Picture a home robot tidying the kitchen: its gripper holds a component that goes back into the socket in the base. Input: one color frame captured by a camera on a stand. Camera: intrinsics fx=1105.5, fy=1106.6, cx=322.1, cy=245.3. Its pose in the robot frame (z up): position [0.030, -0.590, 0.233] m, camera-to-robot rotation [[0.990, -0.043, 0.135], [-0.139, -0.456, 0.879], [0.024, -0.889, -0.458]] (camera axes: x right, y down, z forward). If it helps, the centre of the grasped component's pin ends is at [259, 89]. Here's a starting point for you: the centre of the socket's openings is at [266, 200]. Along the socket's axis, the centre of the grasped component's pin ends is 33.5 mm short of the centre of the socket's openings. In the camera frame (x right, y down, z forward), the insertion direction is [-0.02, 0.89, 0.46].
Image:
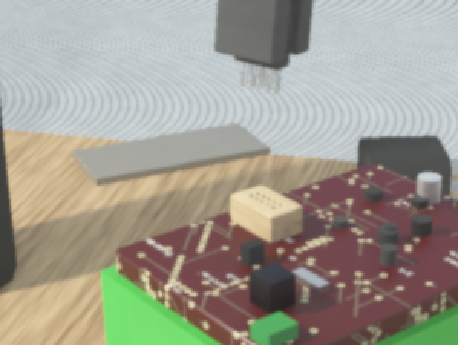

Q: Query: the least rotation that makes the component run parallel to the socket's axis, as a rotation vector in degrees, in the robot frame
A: [2, -5, 0]
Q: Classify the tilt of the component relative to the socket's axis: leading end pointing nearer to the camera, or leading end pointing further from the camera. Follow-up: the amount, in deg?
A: 3° nearer
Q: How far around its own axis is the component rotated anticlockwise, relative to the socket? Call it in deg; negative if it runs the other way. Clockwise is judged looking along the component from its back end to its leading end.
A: 22
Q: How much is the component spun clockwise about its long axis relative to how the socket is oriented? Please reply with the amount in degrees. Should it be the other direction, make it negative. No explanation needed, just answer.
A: -22
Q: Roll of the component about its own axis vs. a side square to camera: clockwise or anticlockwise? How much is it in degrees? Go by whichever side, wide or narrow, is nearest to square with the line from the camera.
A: 29° clockwise
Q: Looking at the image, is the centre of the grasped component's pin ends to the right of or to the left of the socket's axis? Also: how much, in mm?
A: 1.9 mm left
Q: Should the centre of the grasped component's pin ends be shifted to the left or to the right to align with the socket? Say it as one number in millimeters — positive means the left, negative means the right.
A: -1.9
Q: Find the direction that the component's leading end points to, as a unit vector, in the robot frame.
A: [-0.08, -0.04, -1.00]
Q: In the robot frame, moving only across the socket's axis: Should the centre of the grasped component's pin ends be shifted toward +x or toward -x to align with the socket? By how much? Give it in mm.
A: 1.8 mm +x
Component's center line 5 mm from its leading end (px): [261, 71]
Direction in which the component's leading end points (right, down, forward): [-0.10, 0.91, 0.41]
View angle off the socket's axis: 65°
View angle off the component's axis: 74°
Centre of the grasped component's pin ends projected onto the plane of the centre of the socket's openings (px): [259, 198]
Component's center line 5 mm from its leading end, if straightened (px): [259, 71]
